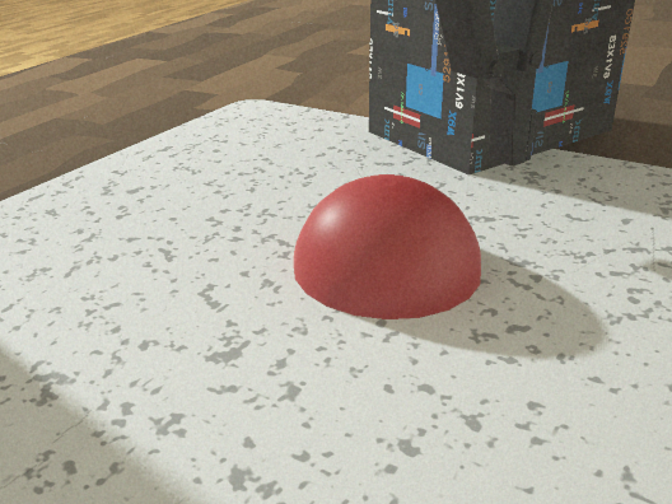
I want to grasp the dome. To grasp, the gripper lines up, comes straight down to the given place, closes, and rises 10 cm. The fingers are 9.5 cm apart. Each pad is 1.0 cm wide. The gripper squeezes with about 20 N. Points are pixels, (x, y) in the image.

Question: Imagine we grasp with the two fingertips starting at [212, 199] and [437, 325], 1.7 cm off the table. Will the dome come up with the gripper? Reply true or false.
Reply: false
